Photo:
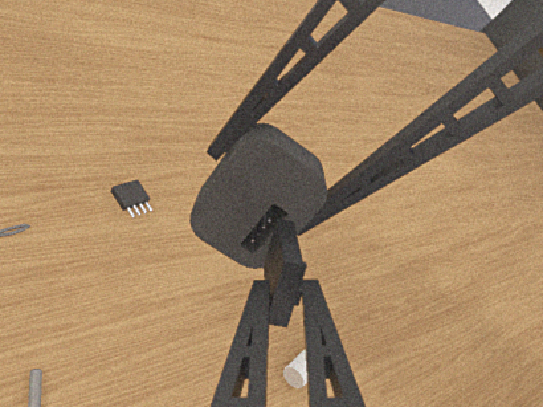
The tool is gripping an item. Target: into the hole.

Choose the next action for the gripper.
Swing the item's back end 4° left, pivoting on its leading end. Turn it 22° clockwise, as seen from its back end. Move the item 4.7 mm left and 3.2 mm toward the camera. Then slide it straight in.
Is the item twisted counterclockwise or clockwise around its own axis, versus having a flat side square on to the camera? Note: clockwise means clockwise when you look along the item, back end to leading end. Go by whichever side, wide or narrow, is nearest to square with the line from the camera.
Clockwise
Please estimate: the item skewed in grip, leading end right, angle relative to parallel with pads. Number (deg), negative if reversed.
-4
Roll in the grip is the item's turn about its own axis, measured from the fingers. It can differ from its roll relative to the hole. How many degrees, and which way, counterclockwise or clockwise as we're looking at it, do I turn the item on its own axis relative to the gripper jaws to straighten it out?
15 degrees counterclockwise
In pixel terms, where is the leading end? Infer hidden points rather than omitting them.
(278, 245)
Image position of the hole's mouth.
(263, 229)
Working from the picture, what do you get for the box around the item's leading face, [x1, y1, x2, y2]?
[262, 217, 294, 271]
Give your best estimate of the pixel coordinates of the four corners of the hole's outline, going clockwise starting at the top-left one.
(273, 203), (288, 213), (254, 254), (239, 245)
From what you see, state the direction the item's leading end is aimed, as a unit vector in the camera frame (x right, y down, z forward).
[-0.07, -0.45, 0.89]
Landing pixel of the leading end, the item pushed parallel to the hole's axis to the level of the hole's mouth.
(278, 239)
